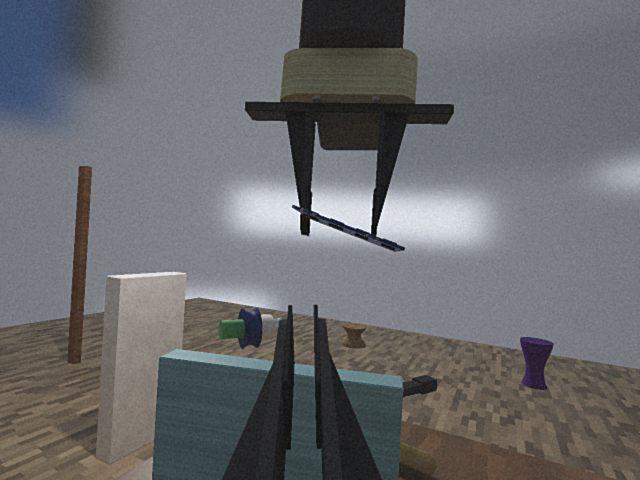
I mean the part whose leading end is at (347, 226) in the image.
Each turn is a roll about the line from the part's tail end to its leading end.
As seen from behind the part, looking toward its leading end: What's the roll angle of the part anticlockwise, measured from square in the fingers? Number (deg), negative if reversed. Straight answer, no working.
17.9
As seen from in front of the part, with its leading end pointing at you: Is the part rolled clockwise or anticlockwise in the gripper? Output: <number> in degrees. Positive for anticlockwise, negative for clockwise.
-17.9
